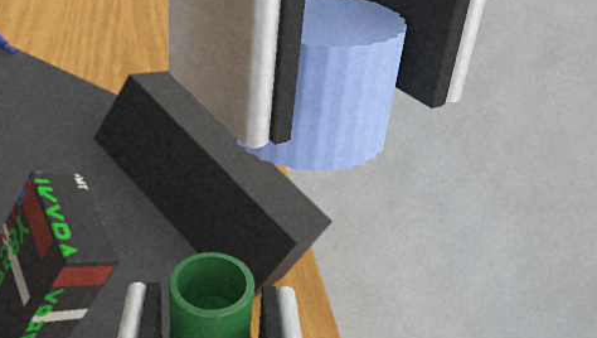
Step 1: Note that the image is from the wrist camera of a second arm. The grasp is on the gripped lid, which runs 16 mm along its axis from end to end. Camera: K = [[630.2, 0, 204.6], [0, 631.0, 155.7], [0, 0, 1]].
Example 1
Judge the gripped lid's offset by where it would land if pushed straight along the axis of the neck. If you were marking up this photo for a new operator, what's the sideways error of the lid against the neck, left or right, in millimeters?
Right, 11.9 mm

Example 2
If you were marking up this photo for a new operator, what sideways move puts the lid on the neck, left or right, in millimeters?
Left, 11.9 mm

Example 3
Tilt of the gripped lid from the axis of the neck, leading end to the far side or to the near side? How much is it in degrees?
5° to the near side

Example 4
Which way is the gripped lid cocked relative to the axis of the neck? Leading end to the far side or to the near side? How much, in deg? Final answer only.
5° to the near side

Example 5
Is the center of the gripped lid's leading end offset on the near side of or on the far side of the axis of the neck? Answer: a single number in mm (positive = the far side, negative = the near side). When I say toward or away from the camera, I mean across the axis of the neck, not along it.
+6.3

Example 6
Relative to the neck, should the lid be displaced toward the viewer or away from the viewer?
Toward the viewer

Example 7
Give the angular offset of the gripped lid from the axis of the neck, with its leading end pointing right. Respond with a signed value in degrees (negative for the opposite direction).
0
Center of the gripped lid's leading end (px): [306, 130]
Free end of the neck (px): [211, 282]
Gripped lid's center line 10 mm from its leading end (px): [314, 62]
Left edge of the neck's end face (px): [169, 278]

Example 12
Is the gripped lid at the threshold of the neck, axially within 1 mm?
No
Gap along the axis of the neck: 24.9 mm
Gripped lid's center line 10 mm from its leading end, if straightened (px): [314, 65]
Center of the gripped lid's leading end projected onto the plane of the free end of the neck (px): [289, 259]
